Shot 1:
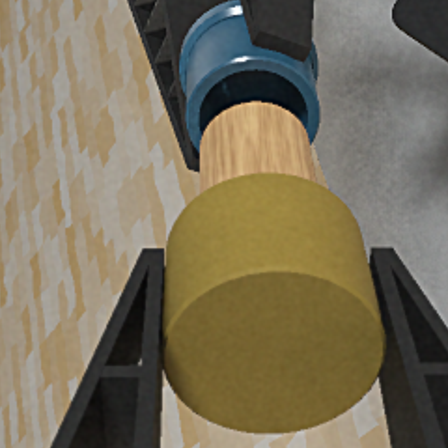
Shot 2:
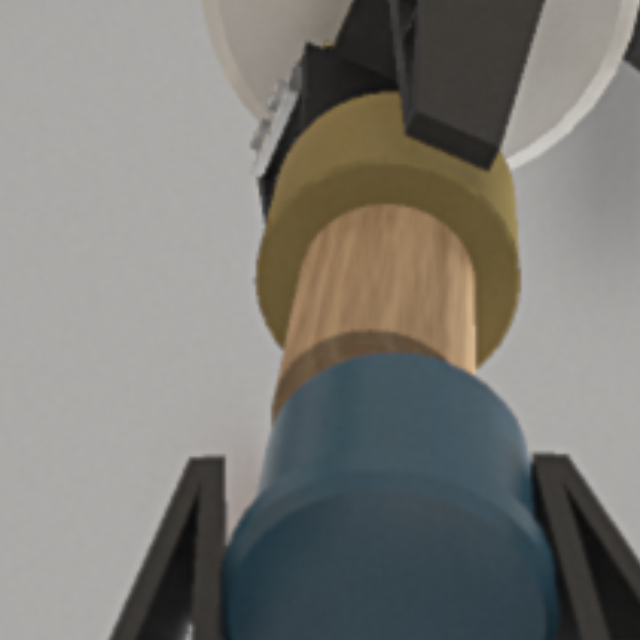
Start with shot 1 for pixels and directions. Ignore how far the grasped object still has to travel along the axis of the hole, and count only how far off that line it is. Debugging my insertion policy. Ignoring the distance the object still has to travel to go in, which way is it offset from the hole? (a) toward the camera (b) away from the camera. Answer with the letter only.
b
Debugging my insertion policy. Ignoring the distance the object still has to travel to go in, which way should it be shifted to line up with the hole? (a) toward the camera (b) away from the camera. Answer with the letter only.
a
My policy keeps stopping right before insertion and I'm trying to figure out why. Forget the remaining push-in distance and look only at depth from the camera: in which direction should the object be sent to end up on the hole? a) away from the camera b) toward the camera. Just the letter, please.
b
